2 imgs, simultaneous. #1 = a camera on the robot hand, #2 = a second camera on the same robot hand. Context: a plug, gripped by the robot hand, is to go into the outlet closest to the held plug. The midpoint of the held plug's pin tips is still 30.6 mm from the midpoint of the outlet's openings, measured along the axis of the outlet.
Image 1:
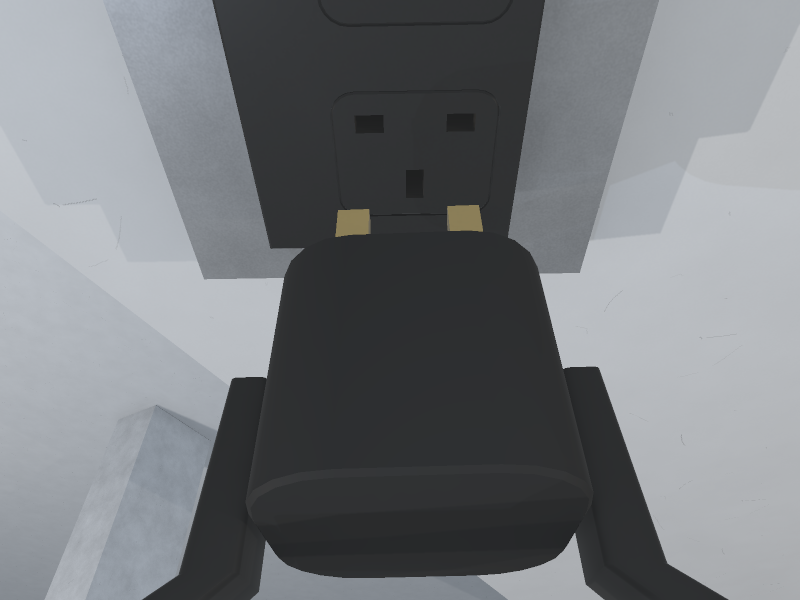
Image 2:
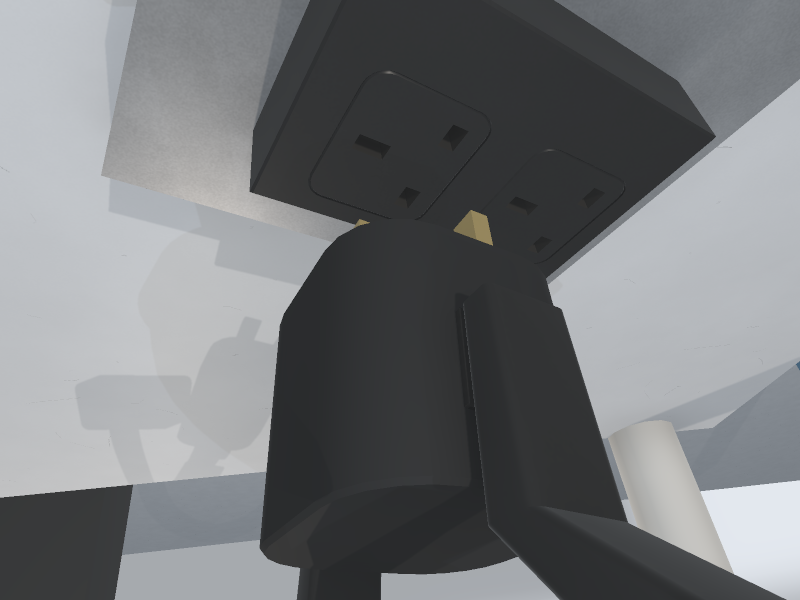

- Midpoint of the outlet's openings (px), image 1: (414, 158)
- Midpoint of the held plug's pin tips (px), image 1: (409, 247)
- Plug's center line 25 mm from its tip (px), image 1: (412, 339)
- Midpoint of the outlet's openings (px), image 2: (397, 157)
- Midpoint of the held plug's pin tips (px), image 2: (403, 240)
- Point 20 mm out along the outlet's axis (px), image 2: (407, 215)
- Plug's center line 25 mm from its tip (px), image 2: (411, 338)
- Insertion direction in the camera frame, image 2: [-0.11, -0.81, 0.57]
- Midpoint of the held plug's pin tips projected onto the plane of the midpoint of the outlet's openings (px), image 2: (389, 146)
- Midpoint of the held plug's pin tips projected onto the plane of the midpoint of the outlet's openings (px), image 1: (407, 171)

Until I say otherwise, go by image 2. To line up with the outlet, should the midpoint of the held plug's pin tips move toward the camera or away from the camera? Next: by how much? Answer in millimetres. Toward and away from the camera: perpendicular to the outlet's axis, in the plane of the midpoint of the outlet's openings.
3.8 mm away

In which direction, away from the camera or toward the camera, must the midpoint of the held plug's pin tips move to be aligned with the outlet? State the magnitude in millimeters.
3.8 mm away

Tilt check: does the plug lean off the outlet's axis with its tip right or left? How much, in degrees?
3° right

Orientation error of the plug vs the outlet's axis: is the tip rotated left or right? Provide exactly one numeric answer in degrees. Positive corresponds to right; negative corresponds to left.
3

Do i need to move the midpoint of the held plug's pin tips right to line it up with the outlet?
Yes

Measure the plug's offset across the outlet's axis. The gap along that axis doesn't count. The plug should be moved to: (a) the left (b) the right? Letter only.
b

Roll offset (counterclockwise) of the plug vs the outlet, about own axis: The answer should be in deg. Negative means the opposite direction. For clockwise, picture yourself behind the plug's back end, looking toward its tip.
1

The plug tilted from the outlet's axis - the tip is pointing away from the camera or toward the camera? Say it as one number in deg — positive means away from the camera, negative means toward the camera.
2

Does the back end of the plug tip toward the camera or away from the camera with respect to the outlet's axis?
Toward
